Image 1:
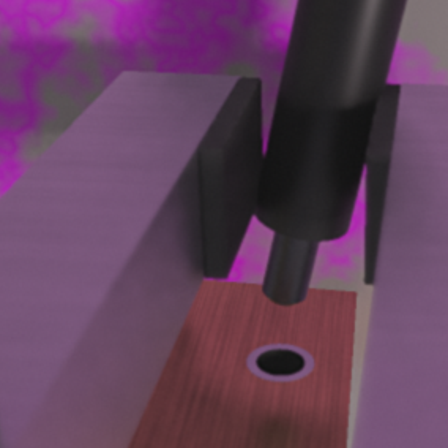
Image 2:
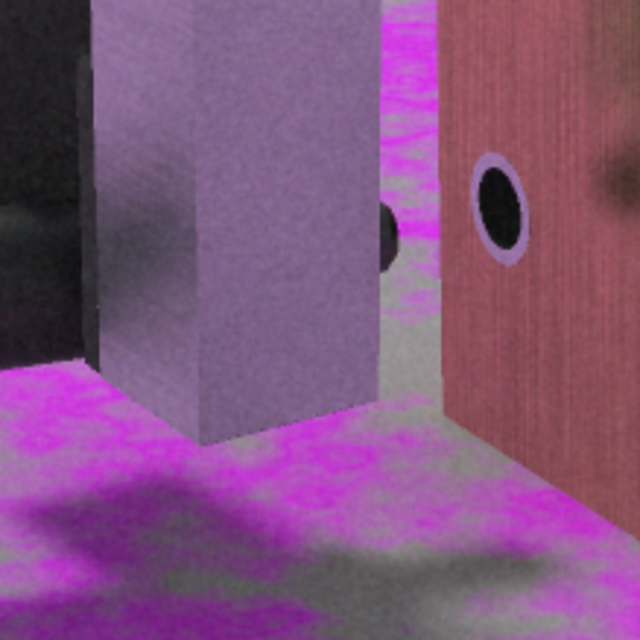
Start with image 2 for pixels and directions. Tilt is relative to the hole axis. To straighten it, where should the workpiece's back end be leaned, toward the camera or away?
It should be leaned toward the camera.

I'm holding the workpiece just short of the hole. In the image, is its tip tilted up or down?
Down

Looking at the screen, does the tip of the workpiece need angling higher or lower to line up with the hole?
Higher

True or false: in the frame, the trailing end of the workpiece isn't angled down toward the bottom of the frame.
True
